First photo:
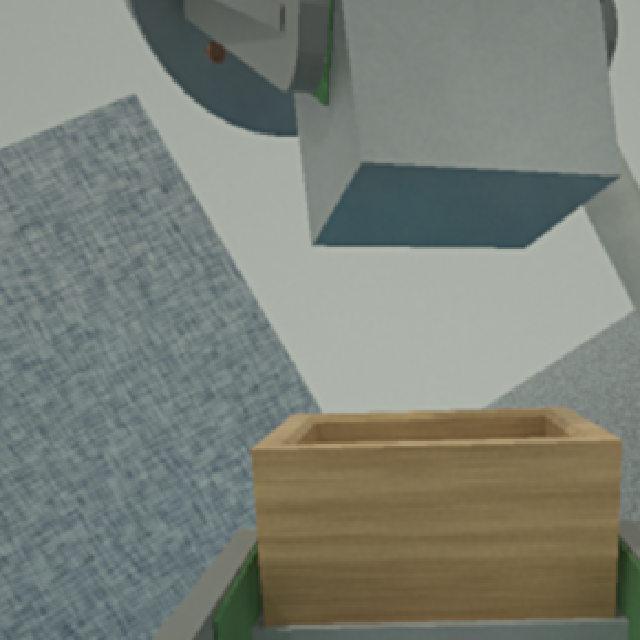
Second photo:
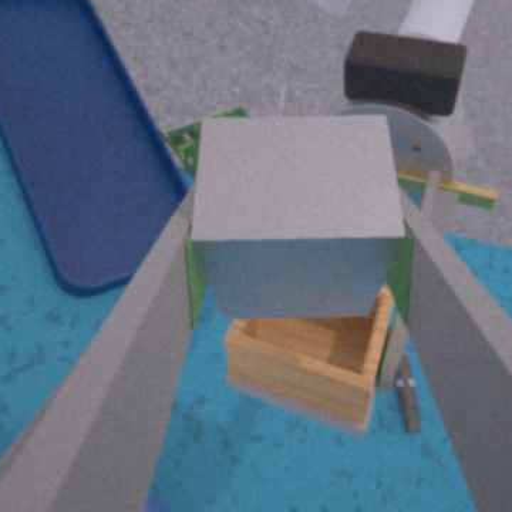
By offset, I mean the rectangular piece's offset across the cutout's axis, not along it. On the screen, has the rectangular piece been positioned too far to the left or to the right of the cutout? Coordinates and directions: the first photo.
It has been positioned too far to the right.
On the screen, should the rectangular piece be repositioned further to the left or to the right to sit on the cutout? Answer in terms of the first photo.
It should be repositioned further to the left.
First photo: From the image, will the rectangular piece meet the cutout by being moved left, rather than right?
Yes
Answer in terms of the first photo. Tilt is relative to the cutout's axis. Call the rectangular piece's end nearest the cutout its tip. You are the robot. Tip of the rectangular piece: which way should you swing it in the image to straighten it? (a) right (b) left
b
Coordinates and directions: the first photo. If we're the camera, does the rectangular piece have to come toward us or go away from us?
toward us
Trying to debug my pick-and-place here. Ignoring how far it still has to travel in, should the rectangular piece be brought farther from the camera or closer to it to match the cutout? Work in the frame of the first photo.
Closer
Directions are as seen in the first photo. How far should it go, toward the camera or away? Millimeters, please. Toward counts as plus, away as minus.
+7 mm
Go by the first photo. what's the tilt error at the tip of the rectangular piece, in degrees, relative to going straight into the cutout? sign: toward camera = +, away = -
+14°
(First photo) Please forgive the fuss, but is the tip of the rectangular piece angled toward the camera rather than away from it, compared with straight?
Yes
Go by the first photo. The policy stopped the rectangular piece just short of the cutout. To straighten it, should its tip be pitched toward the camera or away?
Its tip should be pitched away from the camera.
